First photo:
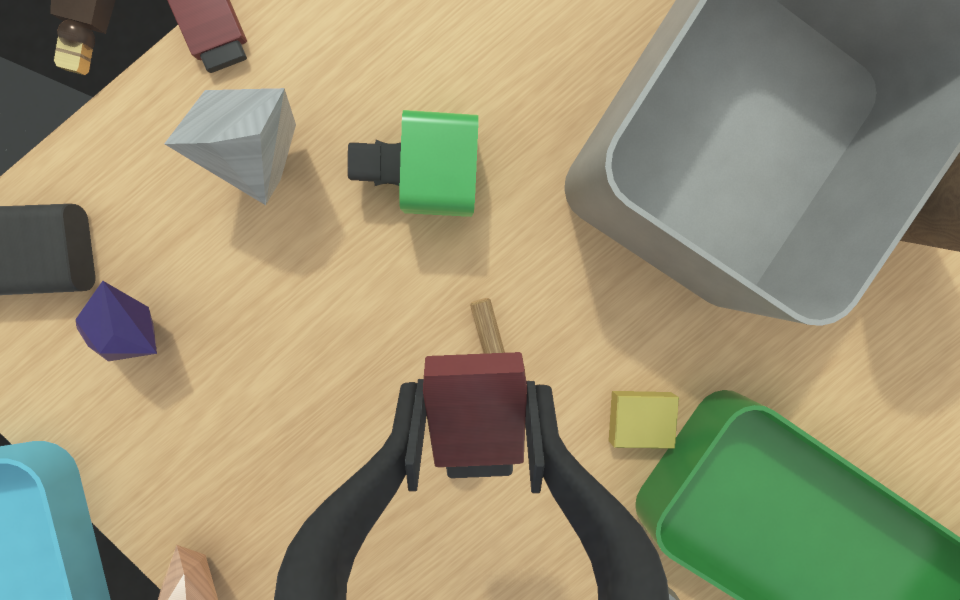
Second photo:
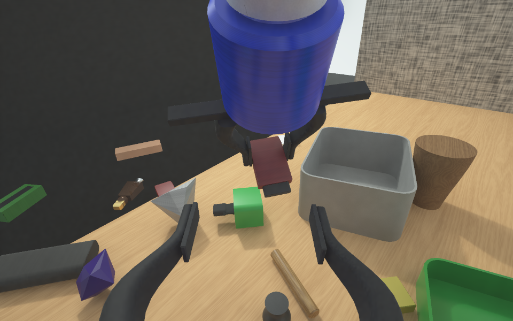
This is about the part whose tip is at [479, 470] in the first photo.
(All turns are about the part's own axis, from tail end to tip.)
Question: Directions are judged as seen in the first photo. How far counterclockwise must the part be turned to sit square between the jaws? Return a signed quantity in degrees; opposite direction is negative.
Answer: -2
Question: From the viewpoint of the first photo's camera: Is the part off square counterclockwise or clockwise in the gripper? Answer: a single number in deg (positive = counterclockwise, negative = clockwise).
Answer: +2
